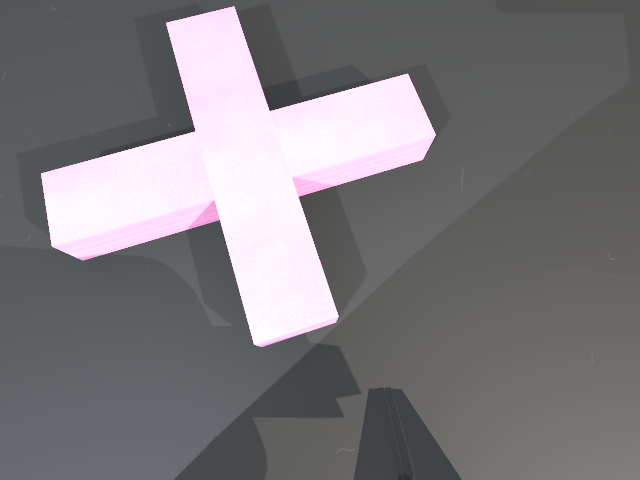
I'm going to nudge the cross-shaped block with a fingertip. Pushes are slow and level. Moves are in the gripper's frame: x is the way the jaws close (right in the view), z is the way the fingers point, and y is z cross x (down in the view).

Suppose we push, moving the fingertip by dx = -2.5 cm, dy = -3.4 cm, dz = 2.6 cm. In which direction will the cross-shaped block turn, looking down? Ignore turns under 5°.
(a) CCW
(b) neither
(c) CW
b
